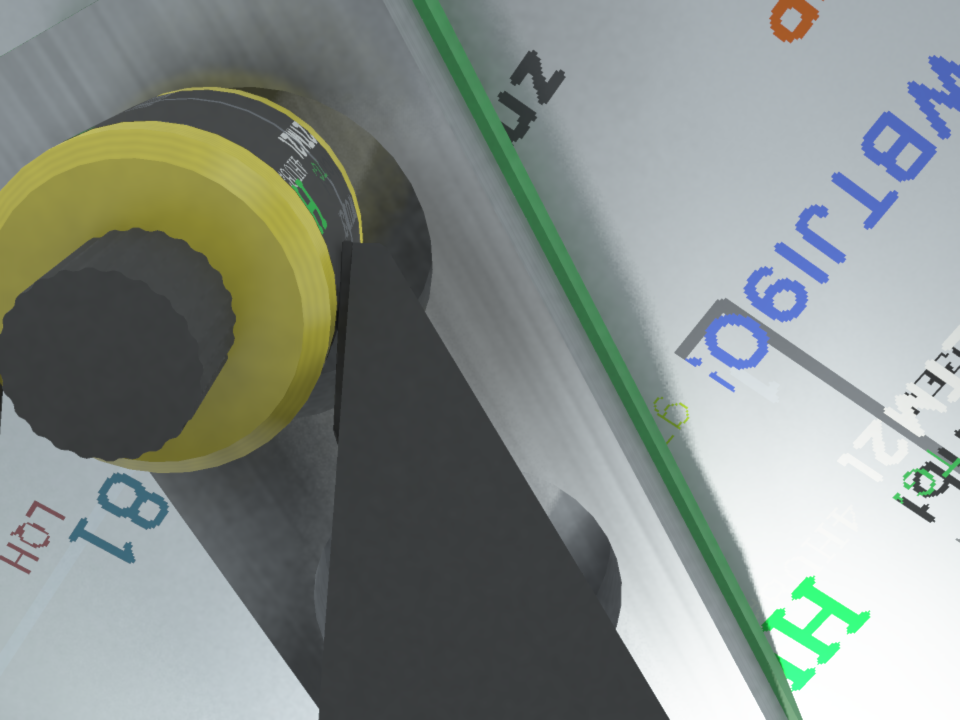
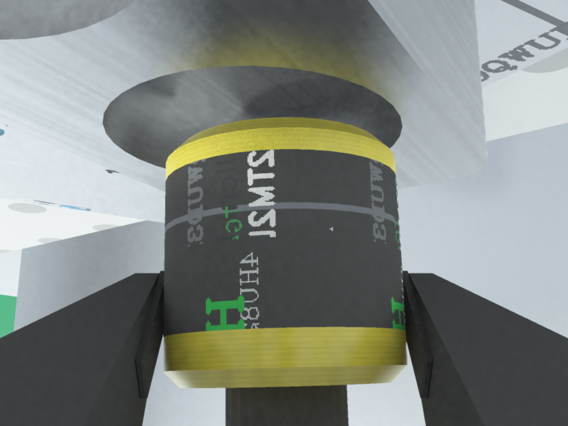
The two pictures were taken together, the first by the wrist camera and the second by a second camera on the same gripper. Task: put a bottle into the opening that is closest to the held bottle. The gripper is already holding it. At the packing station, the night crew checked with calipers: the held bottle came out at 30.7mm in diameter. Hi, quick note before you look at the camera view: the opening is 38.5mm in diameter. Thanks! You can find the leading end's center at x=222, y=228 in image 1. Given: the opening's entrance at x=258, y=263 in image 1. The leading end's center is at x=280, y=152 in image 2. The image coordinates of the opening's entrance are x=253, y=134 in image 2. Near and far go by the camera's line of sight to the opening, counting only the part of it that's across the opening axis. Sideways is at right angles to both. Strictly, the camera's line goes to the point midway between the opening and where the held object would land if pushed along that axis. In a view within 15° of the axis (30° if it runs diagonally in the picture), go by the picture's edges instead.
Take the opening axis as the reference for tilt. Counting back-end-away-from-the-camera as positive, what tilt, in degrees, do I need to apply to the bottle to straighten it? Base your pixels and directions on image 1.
2 degrees

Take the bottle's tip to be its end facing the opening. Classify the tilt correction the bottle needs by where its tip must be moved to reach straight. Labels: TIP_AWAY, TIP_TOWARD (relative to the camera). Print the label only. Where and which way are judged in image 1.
TIP_TOWARD

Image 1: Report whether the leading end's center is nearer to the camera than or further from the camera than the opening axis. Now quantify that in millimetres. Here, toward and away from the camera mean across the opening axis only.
nearer, 1.8 mm

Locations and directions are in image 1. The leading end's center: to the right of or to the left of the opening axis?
left

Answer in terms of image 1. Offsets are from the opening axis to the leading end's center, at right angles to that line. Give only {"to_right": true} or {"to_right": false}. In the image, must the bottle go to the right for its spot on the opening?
{"to_right": true}

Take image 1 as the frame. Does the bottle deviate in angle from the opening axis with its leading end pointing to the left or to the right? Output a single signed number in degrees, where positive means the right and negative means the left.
3

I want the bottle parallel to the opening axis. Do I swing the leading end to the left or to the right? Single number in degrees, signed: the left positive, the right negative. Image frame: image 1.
3
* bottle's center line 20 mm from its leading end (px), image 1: x=176, y=280
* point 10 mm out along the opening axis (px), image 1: x=242, y=293
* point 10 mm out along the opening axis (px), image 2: x=252, y=208
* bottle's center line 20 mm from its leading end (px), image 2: x=283, y=299
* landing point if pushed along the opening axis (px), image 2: x=280, y=146
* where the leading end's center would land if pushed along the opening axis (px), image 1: x=224, y=226

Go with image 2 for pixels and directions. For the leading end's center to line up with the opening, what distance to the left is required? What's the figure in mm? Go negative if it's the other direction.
3.6
